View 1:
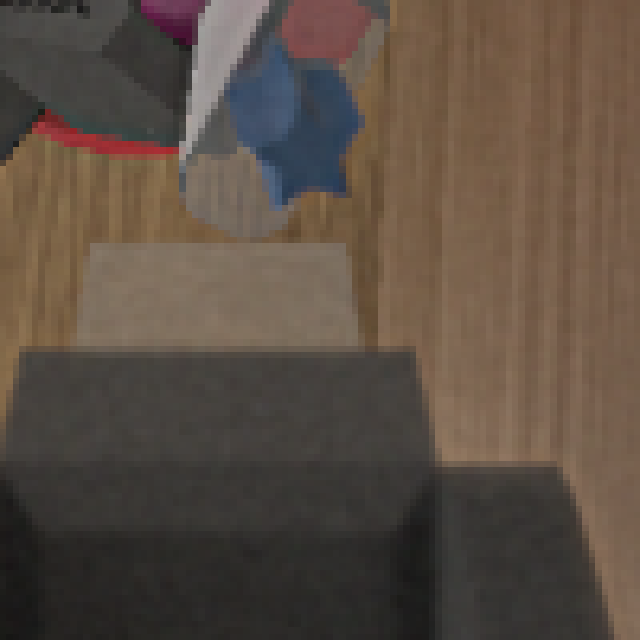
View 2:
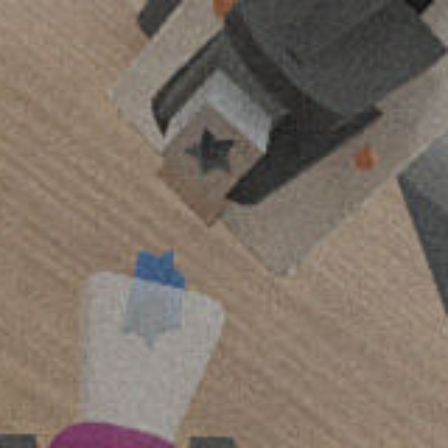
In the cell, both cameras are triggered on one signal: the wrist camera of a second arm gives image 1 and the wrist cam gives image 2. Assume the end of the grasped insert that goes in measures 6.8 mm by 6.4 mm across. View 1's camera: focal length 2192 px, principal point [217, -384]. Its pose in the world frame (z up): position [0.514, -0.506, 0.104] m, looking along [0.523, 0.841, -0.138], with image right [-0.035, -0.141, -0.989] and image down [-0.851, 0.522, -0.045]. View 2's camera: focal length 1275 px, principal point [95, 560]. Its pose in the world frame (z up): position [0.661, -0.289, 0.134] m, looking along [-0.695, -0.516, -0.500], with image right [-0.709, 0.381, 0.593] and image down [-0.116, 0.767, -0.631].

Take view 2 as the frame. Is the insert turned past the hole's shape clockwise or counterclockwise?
counterclockwise
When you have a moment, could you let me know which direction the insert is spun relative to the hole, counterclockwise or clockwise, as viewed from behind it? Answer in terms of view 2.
Counterclockwise
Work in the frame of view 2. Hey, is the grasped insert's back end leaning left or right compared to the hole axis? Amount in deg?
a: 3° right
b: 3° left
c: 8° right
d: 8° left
a
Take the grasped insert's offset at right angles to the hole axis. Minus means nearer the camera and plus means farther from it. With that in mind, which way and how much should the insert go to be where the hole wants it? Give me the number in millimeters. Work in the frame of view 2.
-4 mm
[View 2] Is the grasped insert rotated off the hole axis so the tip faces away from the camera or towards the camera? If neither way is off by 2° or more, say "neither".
Away
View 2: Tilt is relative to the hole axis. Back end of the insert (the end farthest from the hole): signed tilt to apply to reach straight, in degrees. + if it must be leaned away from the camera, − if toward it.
3°
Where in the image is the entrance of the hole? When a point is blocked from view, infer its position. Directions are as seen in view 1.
[217, 373]
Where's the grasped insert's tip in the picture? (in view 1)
[307, 158]
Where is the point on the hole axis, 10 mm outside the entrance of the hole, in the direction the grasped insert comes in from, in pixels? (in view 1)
[217, 281]
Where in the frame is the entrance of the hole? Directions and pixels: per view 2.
[211, 153]
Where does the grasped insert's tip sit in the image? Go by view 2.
[159, 268]
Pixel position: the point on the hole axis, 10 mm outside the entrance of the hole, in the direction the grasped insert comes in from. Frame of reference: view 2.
[202, 183]
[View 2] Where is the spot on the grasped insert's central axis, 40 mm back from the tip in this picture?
[124, 441]
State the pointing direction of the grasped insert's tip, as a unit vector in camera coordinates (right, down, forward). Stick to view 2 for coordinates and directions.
[0.13, -0.61, 0.78]
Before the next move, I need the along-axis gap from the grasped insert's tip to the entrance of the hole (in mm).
27 mm
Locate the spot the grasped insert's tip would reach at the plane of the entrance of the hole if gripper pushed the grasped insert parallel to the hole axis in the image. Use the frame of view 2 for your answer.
[187, 177]
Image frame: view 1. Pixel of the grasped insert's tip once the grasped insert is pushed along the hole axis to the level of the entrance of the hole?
[335, 370]
